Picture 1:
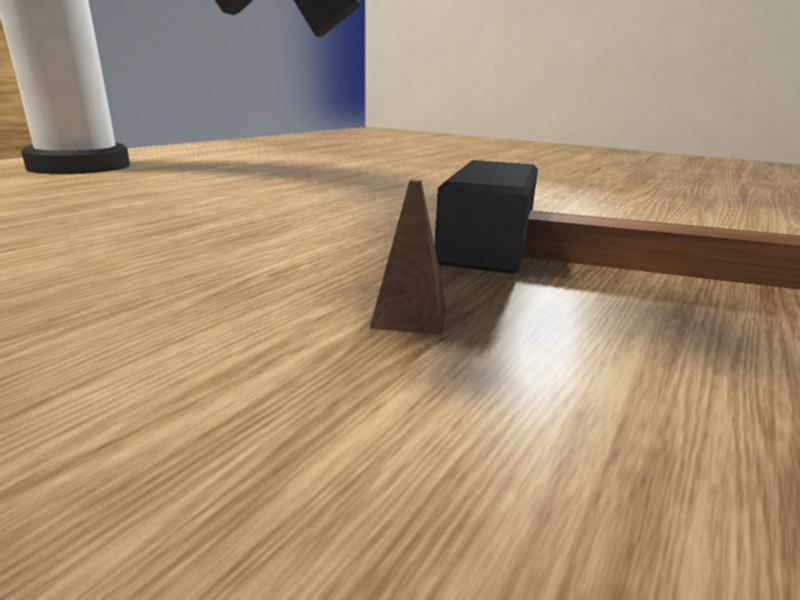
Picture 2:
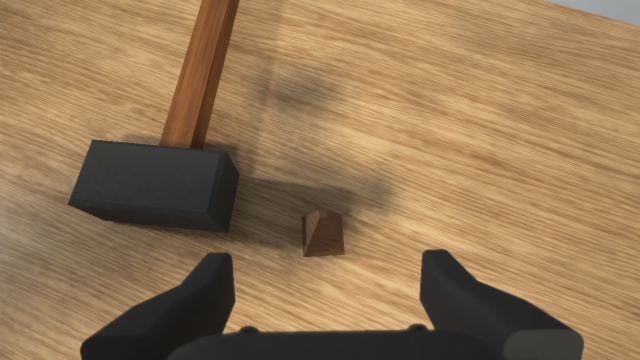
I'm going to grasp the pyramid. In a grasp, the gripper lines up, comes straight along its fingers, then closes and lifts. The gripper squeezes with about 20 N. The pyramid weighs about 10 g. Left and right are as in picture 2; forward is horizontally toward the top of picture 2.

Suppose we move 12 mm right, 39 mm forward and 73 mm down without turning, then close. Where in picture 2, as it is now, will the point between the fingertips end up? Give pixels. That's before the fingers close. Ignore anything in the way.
(345, 222)

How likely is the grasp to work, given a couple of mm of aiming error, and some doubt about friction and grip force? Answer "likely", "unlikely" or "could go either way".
likely

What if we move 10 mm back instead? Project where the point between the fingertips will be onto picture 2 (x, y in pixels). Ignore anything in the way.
(327, 309)

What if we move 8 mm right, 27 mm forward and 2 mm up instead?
(347, 205)

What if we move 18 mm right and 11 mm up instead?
(381, 275)

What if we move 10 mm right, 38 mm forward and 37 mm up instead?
(363, 133)

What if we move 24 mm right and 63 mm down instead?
(370, 290)

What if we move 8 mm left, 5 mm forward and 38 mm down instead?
(308, 274)

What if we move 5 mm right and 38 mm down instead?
(337, 286)
